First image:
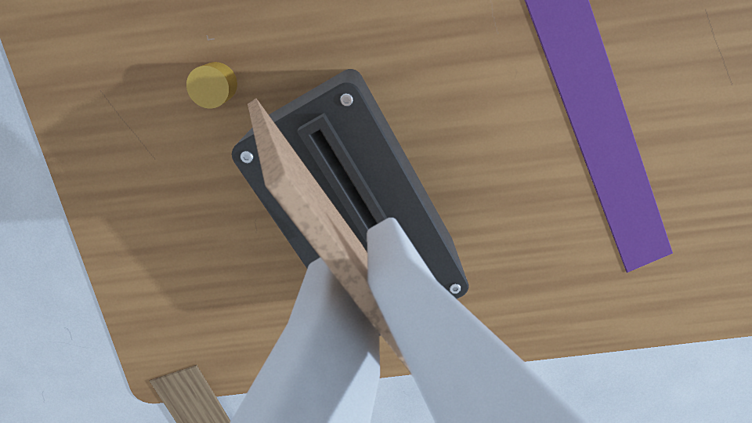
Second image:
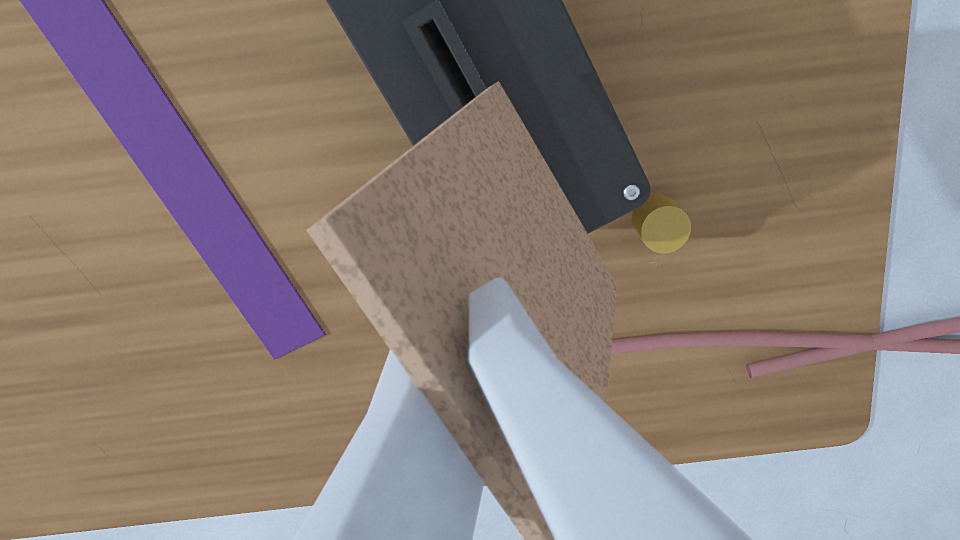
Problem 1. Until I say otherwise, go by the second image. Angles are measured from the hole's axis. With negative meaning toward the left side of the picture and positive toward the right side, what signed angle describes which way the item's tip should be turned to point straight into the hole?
-14°

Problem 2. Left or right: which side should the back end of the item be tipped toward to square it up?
Right

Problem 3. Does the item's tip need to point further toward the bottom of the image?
Yes

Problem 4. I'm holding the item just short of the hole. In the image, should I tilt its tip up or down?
Down

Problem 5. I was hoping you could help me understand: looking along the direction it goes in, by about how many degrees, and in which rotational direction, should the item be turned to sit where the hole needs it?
3° clockwise

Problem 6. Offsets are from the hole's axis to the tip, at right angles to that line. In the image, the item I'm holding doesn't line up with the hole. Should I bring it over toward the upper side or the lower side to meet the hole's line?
upper

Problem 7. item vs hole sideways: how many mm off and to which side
17.2 mm, right
